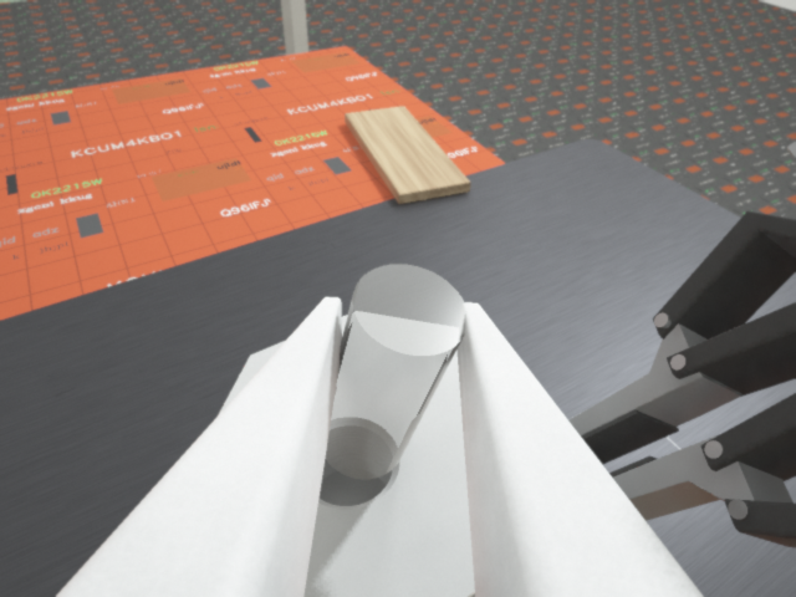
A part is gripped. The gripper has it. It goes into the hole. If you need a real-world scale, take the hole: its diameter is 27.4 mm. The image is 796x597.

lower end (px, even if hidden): [361, 438]
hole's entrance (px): [348, 460]
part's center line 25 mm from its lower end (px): [378, 394]
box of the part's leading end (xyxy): [322, 404, 399, 476]
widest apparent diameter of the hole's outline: 91 px
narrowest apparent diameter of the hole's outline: 80 px
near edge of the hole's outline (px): [349, 502]
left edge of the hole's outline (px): [302, 463]
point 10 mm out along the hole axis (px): [347, 441]
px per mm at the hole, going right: 3.3
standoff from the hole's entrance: 6.0 mm
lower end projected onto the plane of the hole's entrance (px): [361, 450]
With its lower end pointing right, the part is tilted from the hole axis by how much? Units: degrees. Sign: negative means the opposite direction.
-11
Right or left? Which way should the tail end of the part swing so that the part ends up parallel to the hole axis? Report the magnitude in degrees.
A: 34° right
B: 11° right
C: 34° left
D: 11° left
D
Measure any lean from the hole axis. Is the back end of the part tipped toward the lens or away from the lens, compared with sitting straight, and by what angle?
Toward the lens, 7°
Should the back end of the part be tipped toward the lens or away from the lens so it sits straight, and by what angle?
Away from the lens, 7°
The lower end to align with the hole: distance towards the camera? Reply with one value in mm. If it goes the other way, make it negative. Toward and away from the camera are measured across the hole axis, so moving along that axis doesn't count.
3.2
